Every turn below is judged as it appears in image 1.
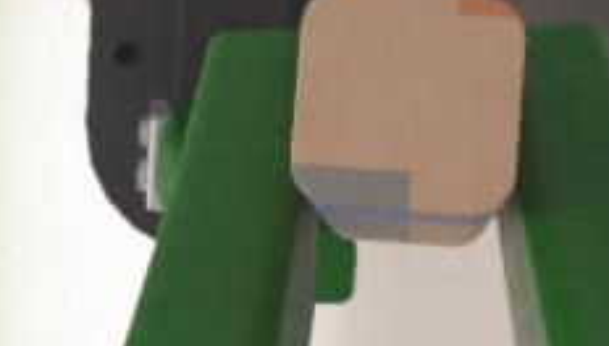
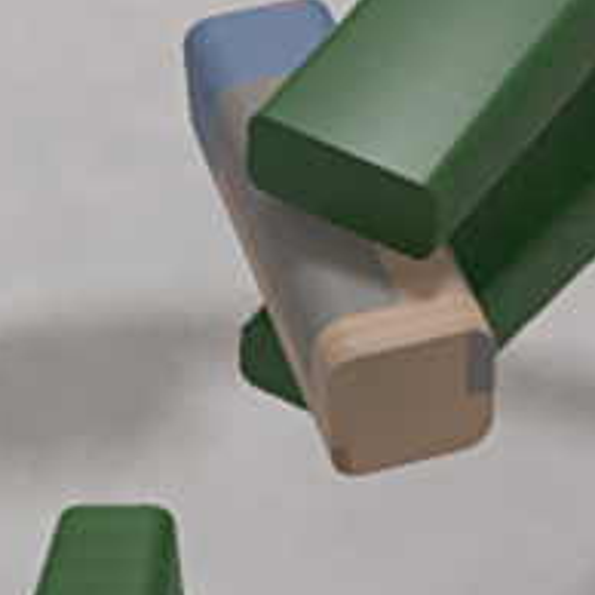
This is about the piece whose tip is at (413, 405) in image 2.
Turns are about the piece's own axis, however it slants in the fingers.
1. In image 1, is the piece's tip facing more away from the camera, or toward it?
away
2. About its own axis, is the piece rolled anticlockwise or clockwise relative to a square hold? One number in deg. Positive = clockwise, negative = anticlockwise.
5
